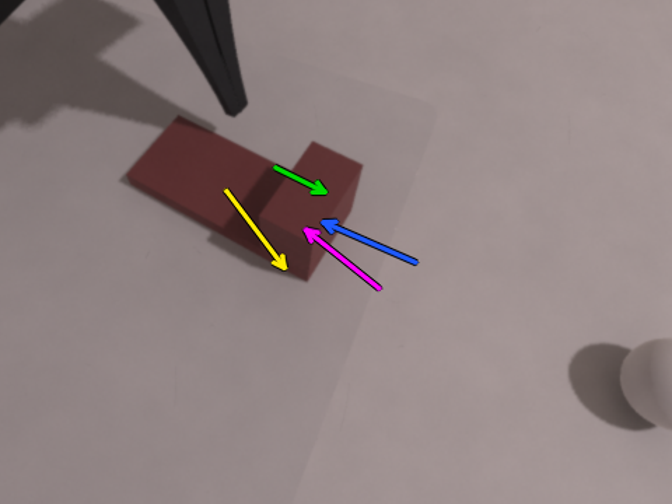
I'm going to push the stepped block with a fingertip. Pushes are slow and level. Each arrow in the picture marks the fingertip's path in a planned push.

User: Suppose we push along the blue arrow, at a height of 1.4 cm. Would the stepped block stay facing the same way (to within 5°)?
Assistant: Yes.
